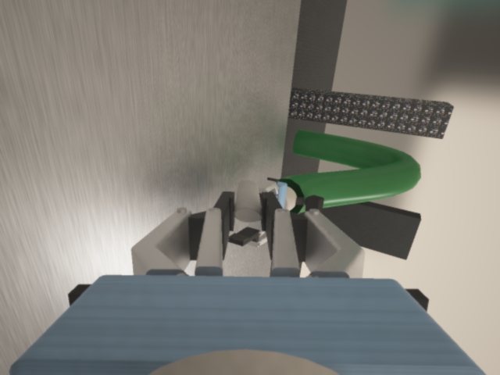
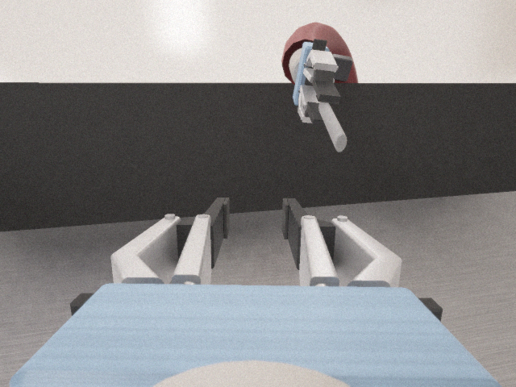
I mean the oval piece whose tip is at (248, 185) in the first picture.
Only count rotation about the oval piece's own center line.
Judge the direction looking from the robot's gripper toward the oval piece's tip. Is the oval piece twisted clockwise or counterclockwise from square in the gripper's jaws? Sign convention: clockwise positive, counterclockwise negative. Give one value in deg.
8

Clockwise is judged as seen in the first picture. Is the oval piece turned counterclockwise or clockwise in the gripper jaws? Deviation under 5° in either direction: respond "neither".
clockwise

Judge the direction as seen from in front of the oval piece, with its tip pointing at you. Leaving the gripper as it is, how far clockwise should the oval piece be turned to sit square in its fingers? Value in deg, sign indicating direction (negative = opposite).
8

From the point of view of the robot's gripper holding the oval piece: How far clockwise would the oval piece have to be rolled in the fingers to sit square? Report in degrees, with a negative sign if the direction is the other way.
-8
